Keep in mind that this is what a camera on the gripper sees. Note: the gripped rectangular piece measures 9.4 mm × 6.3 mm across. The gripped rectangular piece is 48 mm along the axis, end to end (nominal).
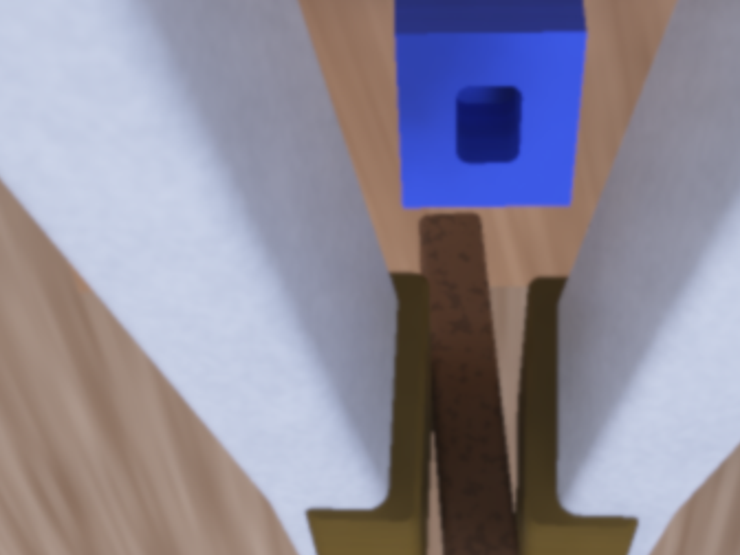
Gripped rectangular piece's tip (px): [450, 246]
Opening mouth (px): [488, 125]
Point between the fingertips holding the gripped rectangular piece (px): [472, 501]
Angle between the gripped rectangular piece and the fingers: 80.1°
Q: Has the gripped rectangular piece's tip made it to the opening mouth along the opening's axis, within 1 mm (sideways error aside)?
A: No
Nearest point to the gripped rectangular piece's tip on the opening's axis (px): [495, 259]
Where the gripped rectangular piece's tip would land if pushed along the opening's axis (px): [445, 112]
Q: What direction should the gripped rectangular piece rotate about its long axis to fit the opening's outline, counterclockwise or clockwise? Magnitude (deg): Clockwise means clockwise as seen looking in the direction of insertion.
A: 0.0°
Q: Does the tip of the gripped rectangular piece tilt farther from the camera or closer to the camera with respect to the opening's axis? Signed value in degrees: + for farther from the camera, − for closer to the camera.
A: -1.4
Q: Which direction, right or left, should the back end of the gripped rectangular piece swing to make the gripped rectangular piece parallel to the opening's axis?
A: Left
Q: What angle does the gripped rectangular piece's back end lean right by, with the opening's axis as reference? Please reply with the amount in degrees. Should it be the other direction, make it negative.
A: 2.8
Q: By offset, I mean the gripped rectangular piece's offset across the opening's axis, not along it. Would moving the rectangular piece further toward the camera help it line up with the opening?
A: No
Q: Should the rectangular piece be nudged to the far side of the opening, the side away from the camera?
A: Yes
